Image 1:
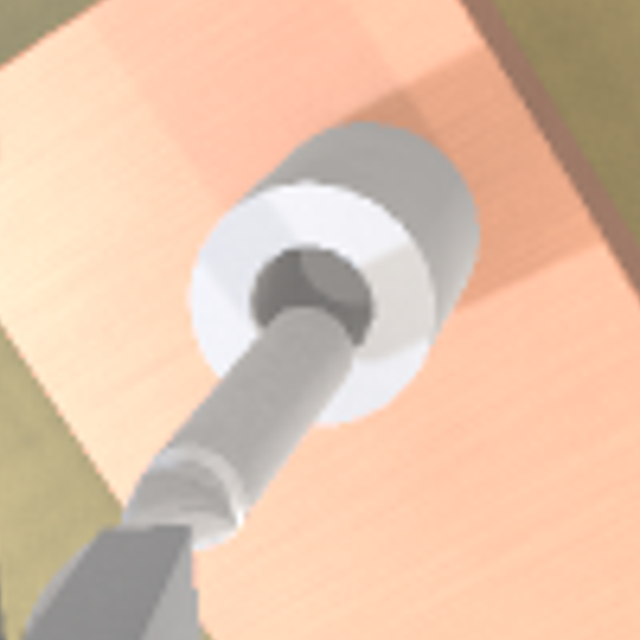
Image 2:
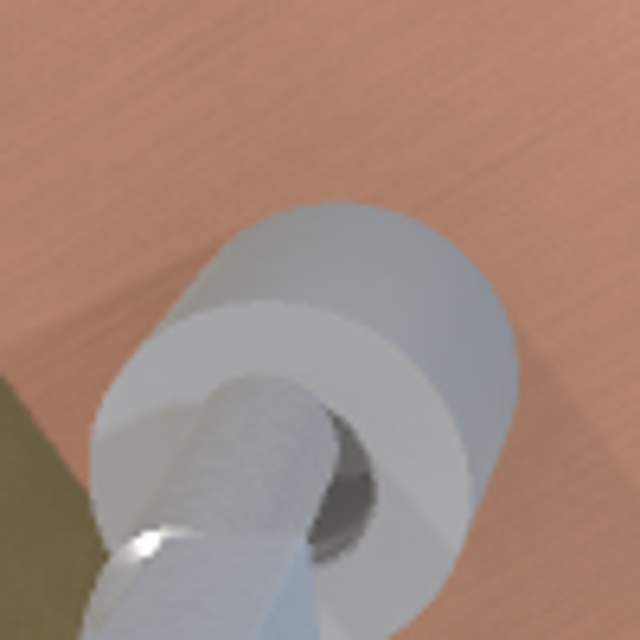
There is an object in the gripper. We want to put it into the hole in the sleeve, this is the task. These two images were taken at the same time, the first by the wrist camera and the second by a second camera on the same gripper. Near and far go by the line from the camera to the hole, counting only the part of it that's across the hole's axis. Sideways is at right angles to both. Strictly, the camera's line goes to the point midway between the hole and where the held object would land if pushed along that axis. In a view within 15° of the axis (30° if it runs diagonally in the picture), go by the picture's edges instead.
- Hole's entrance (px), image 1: (311, 306)
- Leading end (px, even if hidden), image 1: (309, 349)
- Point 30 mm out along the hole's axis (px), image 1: (233, 408)
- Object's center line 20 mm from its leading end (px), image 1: (248, 426)
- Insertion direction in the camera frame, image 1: [0.03, -0.43, 0.90]
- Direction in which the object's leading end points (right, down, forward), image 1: [0.08, -0.46, 0.89]
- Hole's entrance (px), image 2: (280, 485)
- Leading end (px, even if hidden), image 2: (265, 442)
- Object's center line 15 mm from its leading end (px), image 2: (233, 506)
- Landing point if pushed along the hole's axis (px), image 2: (272, 431)
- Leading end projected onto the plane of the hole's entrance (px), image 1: (314, 342)
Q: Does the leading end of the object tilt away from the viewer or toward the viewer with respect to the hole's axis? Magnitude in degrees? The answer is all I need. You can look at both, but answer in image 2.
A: 3° away
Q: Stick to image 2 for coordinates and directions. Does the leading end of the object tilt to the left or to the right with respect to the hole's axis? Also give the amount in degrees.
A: 2° left
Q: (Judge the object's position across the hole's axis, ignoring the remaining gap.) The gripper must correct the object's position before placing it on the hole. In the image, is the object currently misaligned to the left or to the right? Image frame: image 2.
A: To the left
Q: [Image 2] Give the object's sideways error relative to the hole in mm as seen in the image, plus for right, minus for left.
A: -2.0 mm
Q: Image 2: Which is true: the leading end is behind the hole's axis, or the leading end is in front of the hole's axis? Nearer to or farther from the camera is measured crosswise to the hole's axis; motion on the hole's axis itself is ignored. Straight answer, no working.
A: In front
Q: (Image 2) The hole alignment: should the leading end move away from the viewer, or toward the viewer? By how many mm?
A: 2.7 mm away
